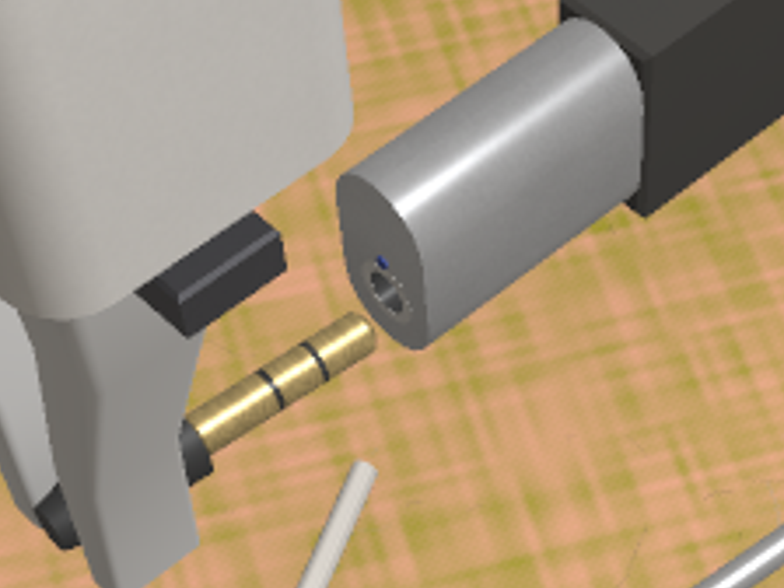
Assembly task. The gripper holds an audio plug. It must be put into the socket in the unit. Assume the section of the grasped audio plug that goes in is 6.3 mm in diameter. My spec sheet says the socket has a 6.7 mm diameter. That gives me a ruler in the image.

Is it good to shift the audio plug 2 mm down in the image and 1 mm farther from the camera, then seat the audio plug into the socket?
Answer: No. That move goes the wrong way. Tilt the audio plug's back end 3 degrees down in the image and 2 degrees closer to the camera, pivoting on its tip. Shift the audio plug 2 mm up in the image and 1 mm farther from the camera. Then guide it straight in.
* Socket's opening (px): (386,292)
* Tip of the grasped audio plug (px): (367,328)
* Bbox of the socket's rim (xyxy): [370, 271, 403, 313]
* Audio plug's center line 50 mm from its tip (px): (65,519)
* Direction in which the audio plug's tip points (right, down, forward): [0.75, -0.57, 0.33]
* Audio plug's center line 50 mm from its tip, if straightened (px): (81,536)
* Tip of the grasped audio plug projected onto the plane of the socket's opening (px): (400,304)
